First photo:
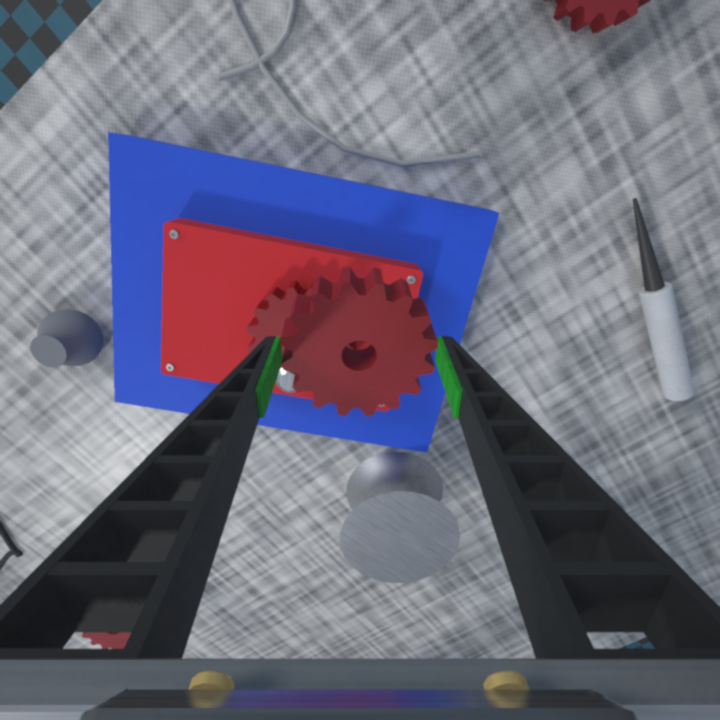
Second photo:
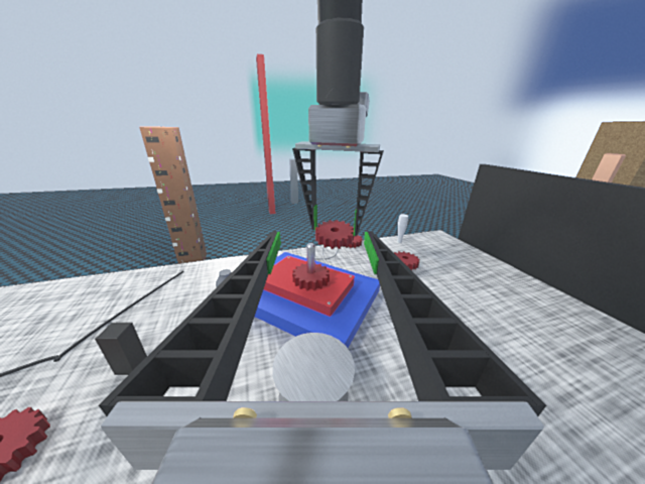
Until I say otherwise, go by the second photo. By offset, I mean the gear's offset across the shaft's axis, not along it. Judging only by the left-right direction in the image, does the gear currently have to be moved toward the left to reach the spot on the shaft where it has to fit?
Yes

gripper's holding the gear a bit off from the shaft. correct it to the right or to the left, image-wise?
to the left

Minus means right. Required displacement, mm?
33.8 mm

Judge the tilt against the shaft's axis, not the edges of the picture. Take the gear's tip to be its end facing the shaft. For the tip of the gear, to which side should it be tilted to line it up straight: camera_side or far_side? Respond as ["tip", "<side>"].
["tip", "camera_side"]

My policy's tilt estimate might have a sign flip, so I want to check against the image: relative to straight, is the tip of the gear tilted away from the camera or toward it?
The tip is tilted away from the camera.

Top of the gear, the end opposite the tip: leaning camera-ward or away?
Camera-ward

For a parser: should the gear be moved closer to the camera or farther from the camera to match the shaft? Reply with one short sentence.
It should be moved closer to the camera.

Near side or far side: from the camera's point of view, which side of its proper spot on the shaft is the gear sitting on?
Far side
